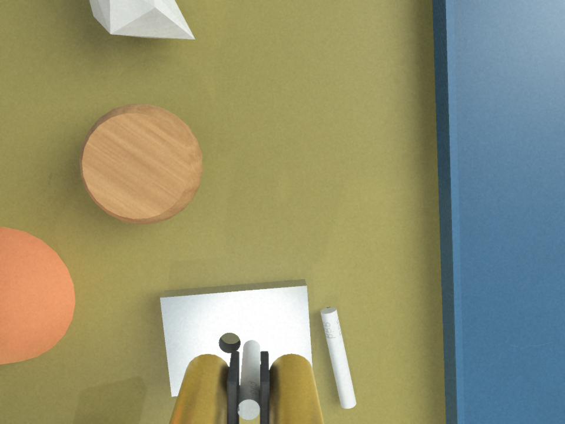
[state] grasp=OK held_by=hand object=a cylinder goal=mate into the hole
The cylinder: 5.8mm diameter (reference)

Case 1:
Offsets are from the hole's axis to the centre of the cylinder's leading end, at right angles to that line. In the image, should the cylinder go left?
Yes
